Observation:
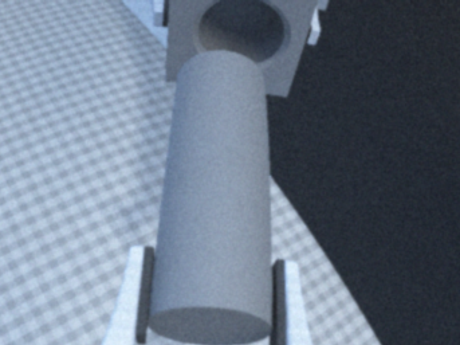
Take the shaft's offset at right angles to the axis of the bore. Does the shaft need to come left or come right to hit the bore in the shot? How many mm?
Right, 7 mm
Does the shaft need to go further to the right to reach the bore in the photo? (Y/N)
Y
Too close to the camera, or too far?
Too far.
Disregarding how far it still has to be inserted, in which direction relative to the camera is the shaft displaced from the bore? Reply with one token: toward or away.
away
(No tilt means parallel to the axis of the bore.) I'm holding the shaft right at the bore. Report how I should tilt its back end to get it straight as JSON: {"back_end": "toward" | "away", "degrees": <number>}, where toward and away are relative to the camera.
{"back_end": "toward", "degrees": 2}
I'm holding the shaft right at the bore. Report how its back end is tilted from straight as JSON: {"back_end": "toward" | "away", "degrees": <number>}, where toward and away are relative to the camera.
{"back_end": "away", "degrees": 2}
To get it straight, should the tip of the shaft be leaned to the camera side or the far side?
Lean it 2° to the far side.
